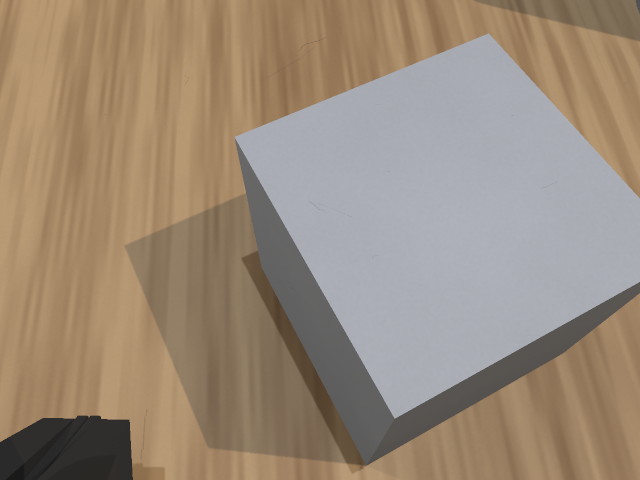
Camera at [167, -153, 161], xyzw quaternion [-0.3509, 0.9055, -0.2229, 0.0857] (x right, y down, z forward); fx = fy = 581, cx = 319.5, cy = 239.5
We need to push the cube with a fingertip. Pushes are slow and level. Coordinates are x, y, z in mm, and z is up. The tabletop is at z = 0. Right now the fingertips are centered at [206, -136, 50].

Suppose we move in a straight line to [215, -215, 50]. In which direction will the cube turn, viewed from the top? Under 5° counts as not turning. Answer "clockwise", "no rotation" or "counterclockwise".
clockwise
